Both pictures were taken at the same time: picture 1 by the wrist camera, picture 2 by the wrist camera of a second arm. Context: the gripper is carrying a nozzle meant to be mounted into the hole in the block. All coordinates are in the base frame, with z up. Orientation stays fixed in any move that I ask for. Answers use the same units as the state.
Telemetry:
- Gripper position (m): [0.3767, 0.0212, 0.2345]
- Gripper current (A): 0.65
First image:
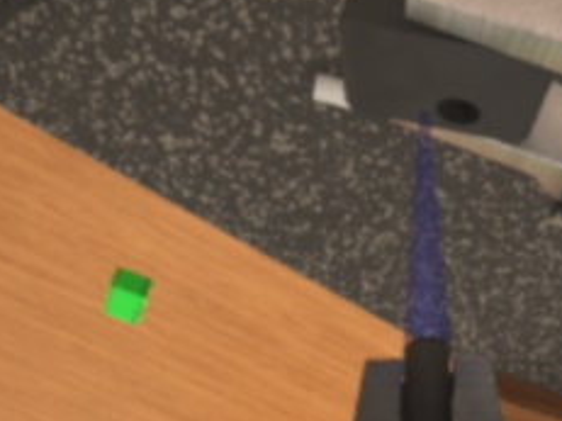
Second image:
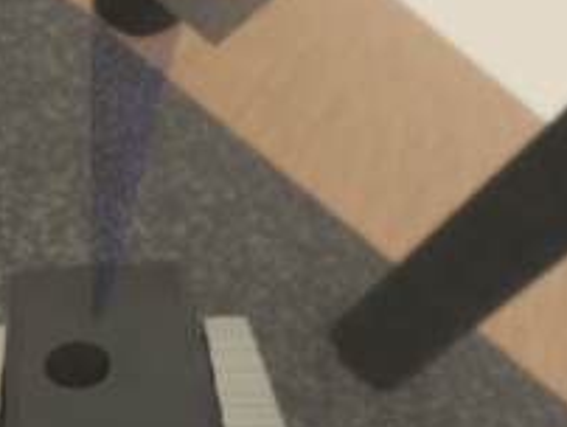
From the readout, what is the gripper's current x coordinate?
0.3767 m

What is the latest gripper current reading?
0.65 A
